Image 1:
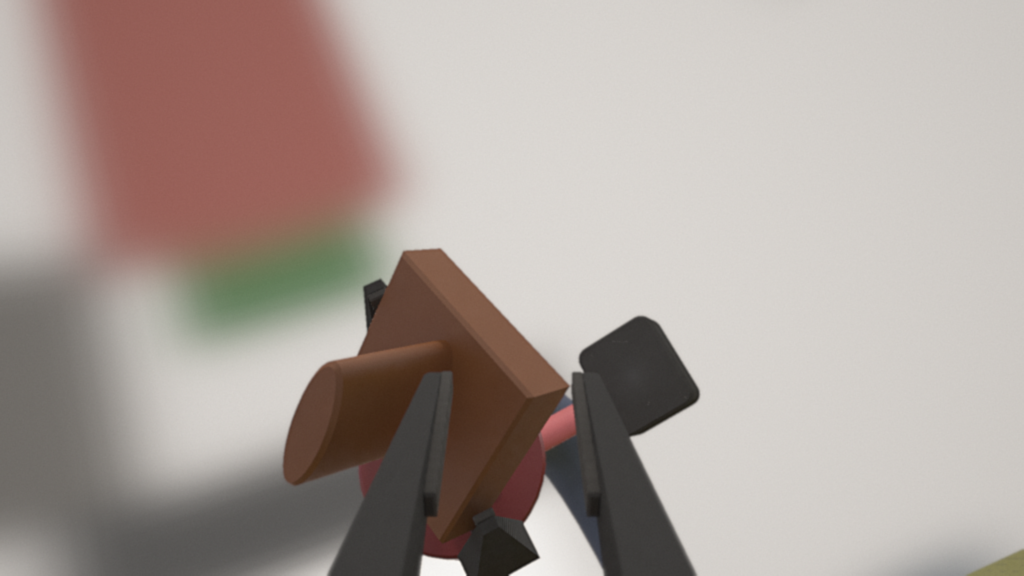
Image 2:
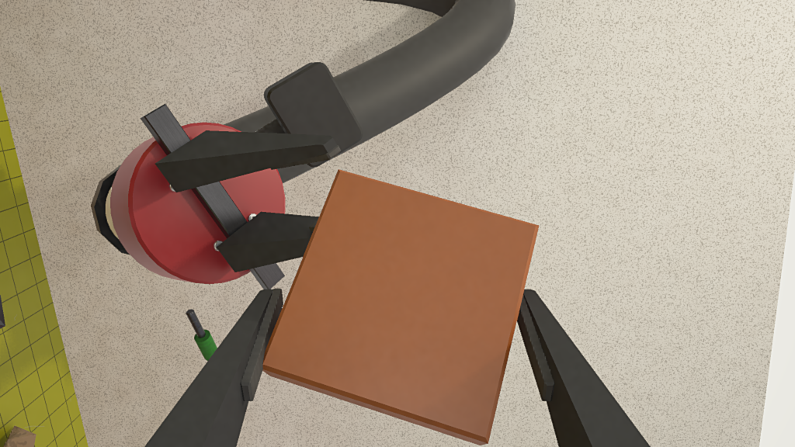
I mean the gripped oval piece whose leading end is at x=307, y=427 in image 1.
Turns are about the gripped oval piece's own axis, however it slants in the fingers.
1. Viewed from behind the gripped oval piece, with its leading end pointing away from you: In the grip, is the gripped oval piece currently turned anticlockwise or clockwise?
Clockwise
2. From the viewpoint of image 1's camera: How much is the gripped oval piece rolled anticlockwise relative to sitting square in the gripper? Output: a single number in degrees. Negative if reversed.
17
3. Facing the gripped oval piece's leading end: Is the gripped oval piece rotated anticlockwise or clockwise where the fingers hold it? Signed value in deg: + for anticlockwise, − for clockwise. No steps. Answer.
17
